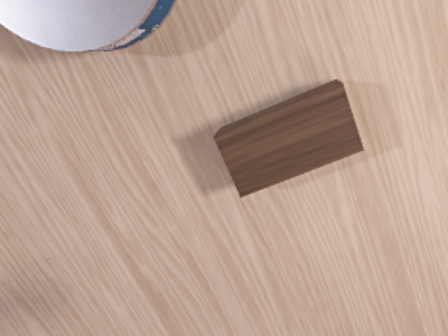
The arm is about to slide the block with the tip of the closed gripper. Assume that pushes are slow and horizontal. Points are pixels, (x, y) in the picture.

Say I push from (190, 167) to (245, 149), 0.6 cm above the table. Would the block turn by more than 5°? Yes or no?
No
